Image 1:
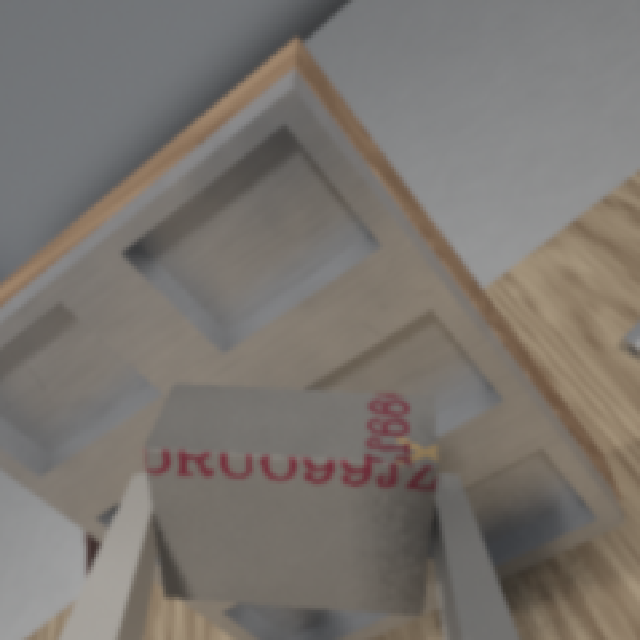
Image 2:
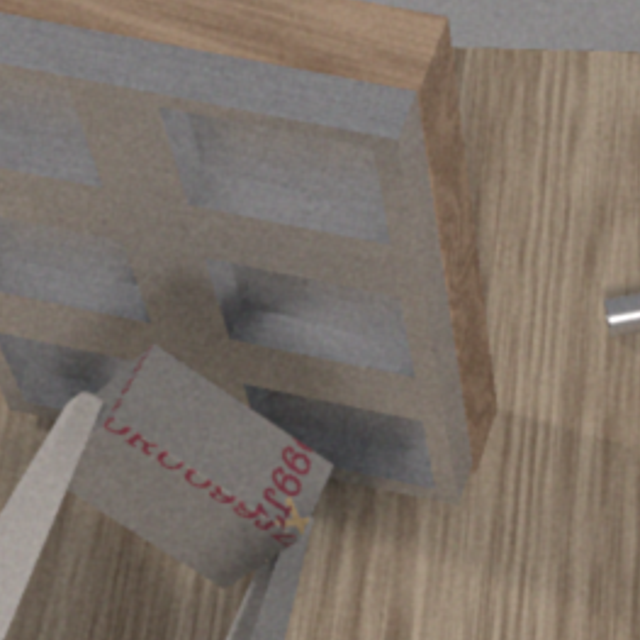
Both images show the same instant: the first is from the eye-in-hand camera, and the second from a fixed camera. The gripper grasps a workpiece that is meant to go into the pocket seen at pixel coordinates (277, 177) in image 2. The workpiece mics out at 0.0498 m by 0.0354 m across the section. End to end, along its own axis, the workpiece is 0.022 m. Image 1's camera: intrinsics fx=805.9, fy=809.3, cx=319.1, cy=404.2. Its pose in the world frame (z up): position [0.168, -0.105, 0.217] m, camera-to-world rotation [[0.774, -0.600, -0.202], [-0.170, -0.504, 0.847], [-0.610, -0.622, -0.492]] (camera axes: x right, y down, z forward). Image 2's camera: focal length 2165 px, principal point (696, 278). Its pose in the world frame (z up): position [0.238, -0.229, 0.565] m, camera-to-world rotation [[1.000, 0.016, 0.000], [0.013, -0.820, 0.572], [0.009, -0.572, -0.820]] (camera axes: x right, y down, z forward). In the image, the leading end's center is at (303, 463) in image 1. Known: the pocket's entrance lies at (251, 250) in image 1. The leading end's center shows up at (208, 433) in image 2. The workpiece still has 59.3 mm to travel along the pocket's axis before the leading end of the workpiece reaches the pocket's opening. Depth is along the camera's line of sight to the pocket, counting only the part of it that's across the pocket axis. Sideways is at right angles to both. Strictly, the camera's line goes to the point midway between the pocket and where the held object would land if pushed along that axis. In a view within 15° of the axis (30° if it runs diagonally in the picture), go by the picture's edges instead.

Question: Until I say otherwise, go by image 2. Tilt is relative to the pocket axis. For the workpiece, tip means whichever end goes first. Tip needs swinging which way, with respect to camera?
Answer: Toward the camera.
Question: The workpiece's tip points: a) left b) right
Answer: b
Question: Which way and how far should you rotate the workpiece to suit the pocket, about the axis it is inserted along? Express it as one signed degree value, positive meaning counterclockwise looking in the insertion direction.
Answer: +38°
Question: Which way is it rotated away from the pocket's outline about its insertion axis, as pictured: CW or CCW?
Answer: CW
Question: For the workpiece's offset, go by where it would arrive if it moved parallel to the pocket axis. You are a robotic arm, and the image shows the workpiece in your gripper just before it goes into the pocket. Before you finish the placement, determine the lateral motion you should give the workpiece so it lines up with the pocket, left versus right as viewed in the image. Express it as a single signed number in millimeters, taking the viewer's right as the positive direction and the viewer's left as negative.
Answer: -8.5 mm
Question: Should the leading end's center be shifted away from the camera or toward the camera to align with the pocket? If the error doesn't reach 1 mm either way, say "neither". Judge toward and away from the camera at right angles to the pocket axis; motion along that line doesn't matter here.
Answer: toward
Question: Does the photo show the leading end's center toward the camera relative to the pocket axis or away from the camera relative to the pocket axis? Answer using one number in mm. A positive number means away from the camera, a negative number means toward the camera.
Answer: 19.8
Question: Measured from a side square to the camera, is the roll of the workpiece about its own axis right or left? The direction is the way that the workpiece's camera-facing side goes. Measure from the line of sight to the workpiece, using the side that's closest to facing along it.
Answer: right
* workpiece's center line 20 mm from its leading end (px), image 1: (291, 530)
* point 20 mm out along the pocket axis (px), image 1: (245, 291)
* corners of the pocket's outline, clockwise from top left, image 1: (120, 253), (284, 123), (382, 246), (223, 354)
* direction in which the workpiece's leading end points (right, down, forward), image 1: [0.09, -0.54, 0.84]
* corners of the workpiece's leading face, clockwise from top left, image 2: (84, 402), (154, 343), (333, 464), (258, 516)
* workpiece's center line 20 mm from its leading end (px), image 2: (174, 500)
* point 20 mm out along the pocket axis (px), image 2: (248, 243)
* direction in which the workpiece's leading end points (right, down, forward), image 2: [0.23, -0.71, 0.66]
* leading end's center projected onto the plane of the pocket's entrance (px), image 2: (293, 231)
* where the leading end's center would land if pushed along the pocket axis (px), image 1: (307, 308)
